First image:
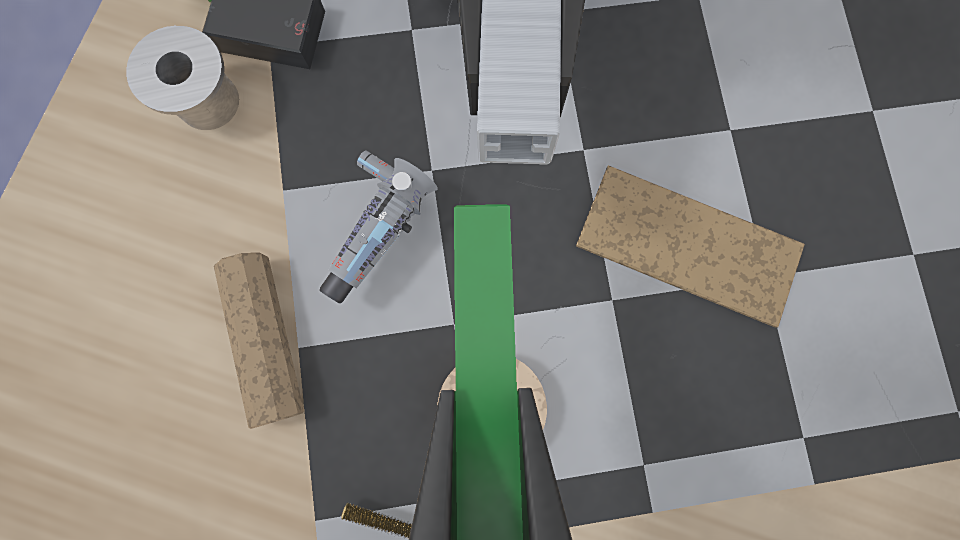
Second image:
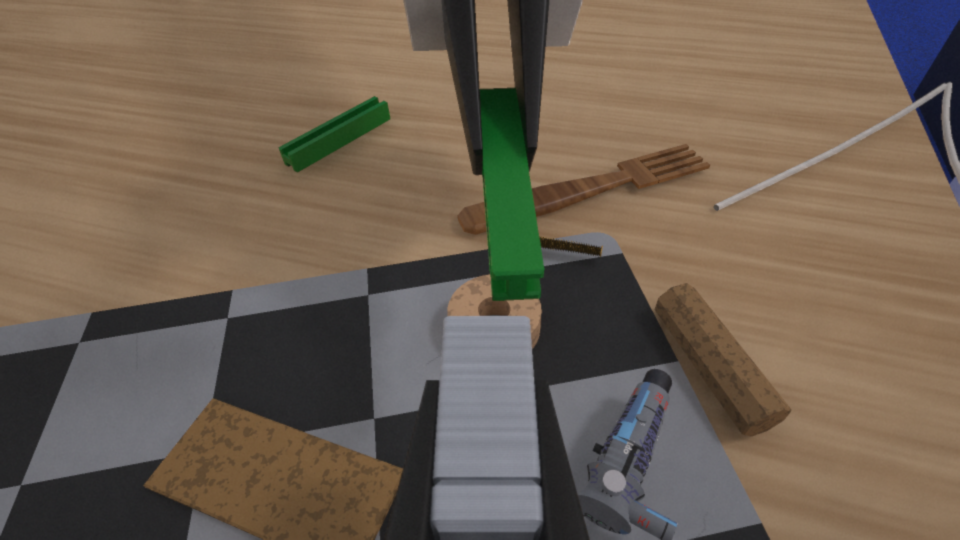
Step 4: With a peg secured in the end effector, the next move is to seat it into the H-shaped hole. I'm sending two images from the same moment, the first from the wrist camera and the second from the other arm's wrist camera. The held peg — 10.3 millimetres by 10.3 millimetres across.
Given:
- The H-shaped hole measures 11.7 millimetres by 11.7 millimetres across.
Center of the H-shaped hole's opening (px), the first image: [516, 149]
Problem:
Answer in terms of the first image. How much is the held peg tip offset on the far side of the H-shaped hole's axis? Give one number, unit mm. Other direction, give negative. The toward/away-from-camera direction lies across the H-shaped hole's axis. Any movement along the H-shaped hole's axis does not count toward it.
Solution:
0.7
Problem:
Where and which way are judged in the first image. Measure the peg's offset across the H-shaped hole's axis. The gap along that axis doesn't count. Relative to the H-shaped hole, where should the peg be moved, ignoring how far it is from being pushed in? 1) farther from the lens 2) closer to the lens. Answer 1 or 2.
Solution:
2
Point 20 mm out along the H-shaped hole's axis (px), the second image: [486, 260]
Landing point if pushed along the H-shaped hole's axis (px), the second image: [520, 341]
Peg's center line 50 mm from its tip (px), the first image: [488, 491]
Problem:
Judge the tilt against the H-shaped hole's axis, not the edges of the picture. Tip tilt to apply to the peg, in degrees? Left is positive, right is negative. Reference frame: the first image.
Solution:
-4°
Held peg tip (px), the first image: [481, 213]
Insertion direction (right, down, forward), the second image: [0.00, 0.75, -0.66]
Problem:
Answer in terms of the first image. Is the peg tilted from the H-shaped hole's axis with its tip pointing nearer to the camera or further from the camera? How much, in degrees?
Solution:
Further, 5 degrees
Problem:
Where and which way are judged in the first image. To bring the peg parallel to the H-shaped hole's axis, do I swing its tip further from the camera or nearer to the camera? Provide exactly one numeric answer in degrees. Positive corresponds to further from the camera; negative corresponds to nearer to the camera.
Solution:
-5
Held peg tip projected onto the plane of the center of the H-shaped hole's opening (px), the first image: [484, 150]
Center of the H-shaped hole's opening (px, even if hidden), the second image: [486, 339]
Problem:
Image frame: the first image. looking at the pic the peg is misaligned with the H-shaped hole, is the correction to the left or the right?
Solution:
to the right
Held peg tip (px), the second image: [517, 287]
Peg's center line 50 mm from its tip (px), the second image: [499, 130]
